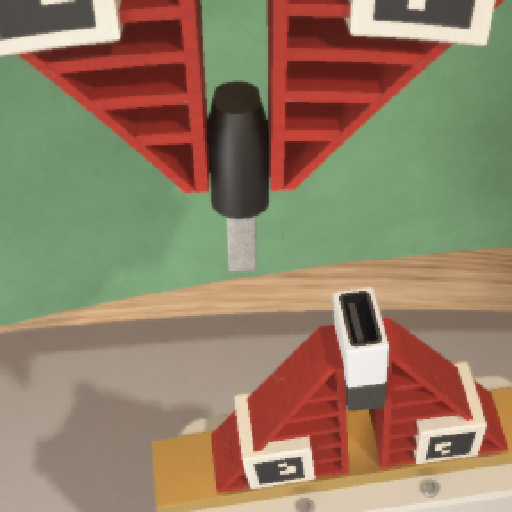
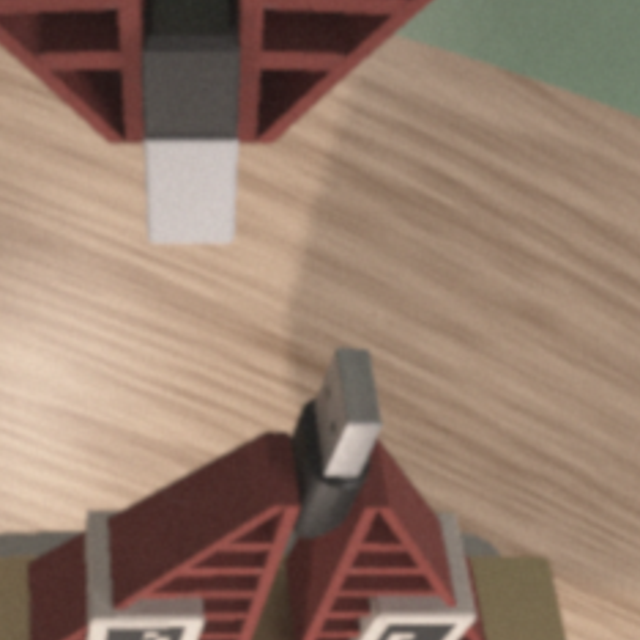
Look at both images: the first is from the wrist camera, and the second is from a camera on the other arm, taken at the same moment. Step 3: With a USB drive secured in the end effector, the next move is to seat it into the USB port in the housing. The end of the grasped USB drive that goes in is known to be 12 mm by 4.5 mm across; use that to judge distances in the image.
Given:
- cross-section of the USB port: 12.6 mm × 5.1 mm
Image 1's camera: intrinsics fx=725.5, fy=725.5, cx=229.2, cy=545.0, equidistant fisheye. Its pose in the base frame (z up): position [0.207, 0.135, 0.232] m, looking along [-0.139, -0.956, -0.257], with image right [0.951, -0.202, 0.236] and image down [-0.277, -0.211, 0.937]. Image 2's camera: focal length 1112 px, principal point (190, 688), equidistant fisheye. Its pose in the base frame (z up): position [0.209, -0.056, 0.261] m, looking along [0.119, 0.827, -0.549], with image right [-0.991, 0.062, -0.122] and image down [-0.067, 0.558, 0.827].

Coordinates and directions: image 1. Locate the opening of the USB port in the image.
(360, 317)
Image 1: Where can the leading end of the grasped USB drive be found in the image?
(241, 248)
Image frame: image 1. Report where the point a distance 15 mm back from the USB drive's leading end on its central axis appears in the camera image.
(239, 178)
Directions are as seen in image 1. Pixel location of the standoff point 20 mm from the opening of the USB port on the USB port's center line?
(358, 250)
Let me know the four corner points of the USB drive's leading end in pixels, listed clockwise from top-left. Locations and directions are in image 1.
(226, 227), (252, 226), (256, 271), (228, 272)
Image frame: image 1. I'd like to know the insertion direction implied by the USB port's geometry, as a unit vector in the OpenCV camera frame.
[0.16, 0.35, 0.92]
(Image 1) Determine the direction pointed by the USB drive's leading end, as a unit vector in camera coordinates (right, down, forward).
[0.03, 0.44, 0.90]
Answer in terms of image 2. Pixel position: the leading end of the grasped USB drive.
(359, 384)
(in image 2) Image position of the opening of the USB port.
(190, 195)
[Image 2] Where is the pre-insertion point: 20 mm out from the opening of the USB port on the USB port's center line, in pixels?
(190, 327)
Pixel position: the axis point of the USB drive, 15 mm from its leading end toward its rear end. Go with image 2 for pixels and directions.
(330, 450)
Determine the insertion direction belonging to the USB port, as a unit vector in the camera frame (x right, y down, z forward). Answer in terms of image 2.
[0.00, -0.44, -0.90]
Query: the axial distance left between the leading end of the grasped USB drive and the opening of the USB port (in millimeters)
27 mm
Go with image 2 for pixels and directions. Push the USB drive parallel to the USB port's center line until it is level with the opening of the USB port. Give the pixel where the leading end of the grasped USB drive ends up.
(389, 213)
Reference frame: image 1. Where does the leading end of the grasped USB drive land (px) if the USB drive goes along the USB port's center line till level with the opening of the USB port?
(260, 341)
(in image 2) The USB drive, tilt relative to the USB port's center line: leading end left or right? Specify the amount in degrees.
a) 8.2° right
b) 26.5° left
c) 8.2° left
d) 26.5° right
a
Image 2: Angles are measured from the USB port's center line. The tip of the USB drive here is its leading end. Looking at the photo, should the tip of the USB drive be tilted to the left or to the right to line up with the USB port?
To the left.
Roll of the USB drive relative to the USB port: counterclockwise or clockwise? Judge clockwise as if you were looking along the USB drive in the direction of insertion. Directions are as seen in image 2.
Clockwise
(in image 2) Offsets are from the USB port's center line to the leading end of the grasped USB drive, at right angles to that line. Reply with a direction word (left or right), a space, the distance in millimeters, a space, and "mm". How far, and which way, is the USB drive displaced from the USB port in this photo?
right 21 mm
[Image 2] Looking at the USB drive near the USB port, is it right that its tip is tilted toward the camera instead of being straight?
Yes
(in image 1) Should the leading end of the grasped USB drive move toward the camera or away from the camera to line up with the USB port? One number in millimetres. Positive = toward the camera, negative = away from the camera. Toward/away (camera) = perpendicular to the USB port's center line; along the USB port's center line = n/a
-4
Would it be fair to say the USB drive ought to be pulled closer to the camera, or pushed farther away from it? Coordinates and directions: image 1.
pushed
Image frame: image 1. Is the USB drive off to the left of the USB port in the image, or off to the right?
It's off to the left.
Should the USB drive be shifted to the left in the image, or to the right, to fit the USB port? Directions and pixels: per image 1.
It should be shifted to the right.
